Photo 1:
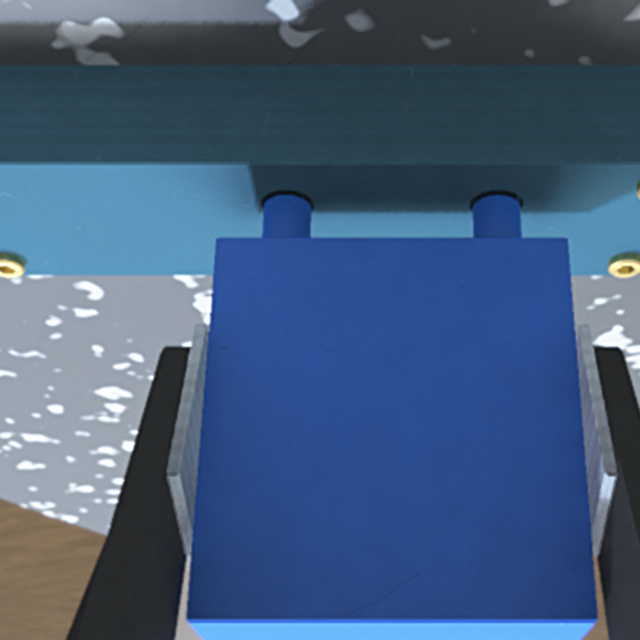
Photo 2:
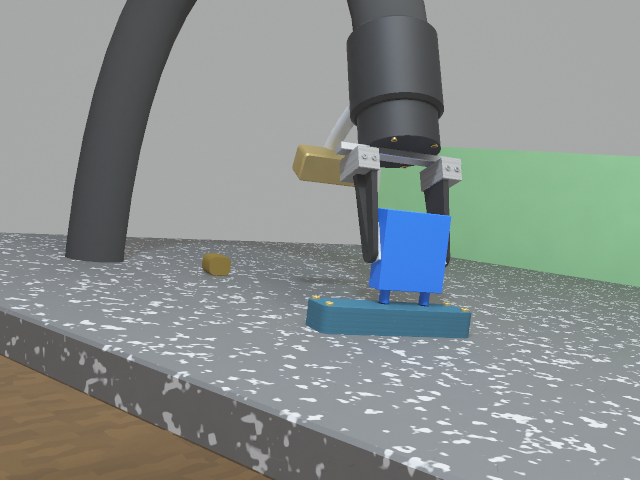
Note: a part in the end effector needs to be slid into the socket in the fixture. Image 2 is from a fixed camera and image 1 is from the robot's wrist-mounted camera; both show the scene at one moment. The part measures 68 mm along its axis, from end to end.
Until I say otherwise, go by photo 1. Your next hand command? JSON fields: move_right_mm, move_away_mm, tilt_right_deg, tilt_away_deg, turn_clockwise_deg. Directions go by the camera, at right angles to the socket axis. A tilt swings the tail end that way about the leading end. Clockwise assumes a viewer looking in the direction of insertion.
{"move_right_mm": 0.0, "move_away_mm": 0.0, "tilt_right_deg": 0, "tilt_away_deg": 0, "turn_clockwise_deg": 0}
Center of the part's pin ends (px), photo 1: [392, 205]
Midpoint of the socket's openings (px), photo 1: [392, 204]
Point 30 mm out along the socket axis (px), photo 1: [392, 375]
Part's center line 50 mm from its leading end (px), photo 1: [392, 505]
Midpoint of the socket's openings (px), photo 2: [403, 304]
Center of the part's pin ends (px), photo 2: [403, 304]
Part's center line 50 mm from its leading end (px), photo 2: [411, 236]
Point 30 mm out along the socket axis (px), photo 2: [408, 263]
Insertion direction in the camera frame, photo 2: [-0.11, 0.99, 0.07]
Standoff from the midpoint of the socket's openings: 0.2 mm
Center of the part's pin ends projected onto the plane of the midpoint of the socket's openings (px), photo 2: [403, 304]
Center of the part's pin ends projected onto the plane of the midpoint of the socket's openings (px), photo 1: [392, 204]
